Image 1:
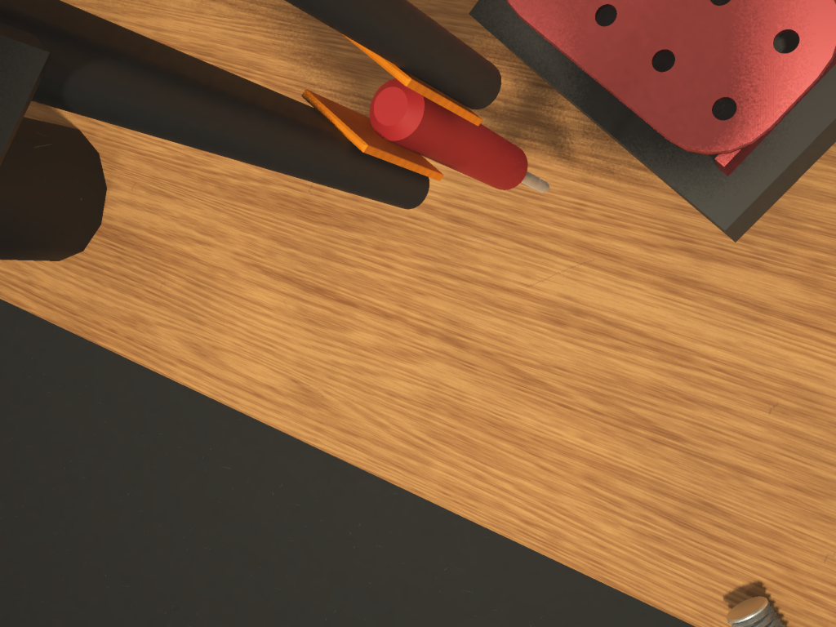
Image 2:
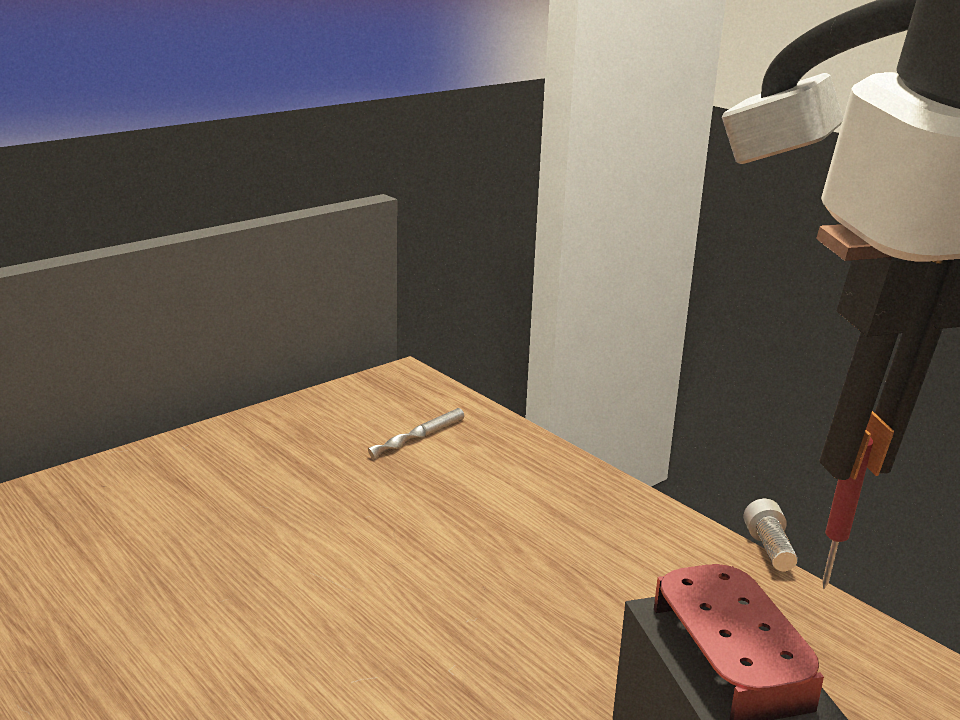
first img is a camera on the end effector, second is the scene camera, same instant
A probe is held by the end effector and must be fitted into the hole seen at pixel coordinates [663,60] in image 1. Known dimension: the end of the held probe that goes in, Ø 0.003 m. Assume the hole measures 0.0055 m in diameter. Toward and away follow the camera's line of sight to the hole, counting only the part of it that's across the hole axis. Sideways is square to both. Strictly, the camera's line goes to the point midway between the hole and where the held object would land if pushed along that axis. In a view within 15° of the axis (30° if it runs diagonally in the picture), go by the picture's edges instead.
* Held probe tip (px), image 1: [548, 189]
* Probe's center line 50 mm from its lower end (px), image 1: [474, 150]
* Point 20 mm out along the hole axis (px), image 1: [652, 37]
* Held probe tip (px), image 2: [823, 589]
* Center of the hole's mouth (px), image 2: [743, 601]
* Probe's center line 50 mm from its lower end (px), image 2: [845, 502]
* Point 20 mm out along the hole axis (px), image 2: [749, 564]
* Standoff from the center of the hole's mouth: 0.2 mm
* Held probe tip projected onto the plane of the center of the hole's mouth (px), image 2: [823, 589]
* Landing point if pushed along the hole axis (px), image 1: [549, 189]
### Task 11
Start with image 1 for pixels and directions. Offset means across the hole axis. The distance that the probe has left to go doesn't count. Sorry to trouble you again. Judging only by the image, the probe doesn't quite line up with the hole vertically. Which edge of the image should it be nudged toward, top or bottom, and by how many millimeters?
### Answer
Top, 30.1 mm
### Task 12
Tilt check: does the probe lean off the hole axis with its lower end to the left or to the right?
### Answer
Right
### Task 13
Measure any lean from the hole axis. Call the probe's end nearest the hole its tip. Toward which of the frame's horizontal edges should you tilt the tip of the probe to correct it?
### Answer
Toward the top edge
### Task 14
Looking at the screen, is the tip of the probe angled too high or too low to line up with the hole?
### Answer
Too low
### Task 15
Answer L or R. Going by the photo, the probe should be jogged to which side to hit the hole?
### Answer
R
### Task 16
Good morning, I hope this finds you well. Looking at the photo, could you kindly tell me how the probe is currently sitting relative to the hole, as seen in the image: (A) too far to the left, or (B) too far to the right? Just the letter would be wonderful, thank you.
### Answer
A
